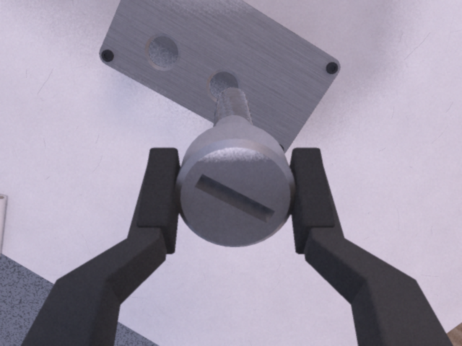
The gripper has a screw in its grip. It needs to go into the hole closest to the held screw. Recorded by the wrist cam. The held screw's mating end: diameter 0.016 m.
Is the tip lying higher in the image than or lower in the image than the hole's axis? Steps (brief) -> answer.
Tip at (232, 103), hole at (223, 86)
Gap along the axis ≈ 45.3 mm
Pushed straight in, it lands at (232, 85)
Its miss has a component of 1.6 px up in the image
Scale that way ≈ 1.7 px/mm
Offset = 1.6 / 1.7 = 0.9 mm
Final answer: Higher
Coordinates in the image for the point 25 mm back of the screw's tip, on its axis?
(232, 116)
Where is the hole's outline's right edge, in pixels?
(238, 86)
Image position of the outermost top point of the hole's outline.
(223, 72)
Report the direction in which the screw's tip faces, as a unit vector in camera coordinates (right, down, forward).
[0.00, -0.39, 0.92]
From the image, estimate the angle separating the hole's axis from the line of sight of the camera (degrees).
11
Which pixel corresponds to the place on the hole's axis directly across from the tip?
(222, 104)
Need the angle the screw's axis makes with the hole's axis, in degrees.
0
